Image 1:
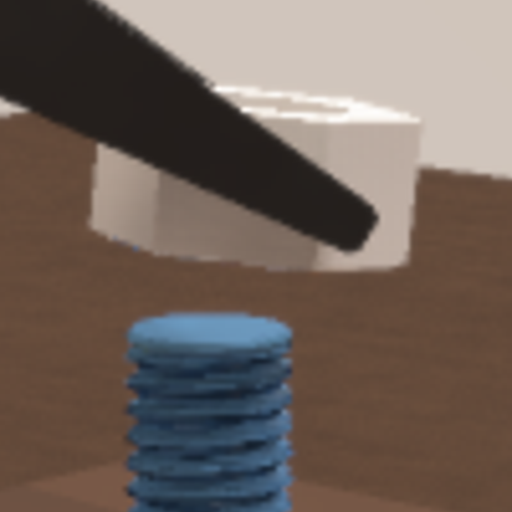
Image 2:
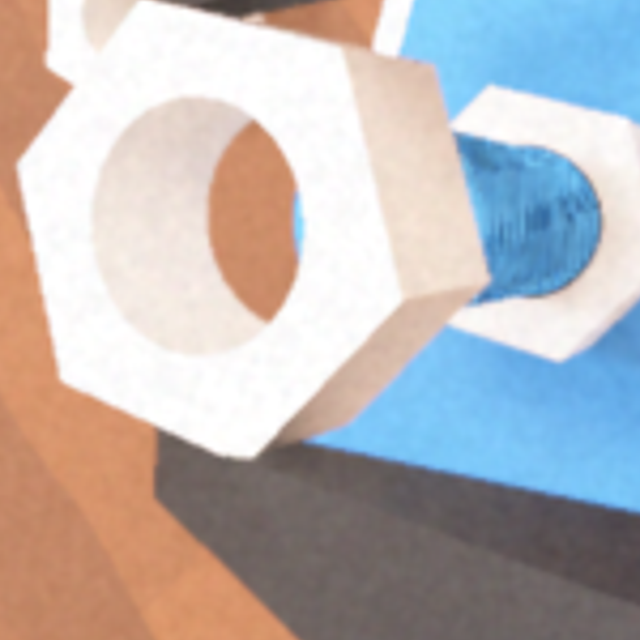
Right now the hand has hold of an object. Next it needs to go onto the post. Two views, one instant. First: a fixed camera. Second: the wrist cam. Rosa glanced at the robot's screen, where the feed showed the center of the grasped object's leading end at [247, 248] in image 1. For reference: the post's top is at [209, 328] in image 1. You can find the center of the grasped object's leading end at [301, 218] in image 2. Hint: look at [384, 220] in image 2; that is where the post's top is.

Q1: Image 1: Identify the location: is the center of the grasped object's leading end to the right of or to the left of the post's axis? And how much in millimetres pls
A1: right, 4.3 mm
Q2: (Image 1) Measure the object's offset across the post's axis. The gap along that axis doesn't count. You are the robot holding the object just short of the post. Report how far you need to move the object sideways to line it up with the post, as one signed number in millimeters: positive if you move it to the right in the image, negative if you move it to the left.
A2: -4.3 mm
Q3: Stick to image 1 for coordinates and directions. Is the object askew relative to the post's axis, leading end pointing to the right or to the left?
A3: left
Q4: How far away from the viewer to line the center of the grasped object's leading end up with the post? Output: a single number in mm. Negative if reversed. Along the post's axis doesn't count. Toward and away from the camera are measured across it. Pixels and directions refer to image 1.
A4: -0.6
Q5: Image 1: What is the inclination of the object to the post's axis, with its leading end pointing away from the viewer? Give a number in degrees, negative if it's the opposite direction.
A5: -3
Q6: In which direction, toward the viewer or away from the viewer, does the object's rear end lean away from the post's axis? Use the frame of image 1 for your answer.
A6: away
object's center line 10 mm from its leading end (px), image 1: [256, 162]
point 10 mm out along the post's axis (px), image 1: [209, 243]
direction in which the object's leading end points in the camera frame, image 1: [-0.10, 0.98, 0.16]
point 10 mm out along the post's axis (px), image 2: [344, 220]
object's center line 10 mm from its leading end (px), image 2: [240, 222]
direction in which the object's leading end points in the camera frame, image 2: [0.53, 0.00, 0.85]
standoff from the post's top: 9.3 mm
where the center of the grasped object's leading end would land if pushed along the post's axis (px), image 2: [340, 218]
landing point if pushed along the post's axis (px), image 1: [246, 327]
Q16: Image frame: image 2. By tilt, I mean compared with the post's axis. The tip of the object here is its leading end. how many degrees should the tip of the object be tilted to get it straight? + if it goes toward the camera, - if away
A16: -6°
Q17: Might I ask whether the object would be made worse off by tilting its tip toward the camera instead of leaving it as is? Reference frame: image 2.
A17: Yes
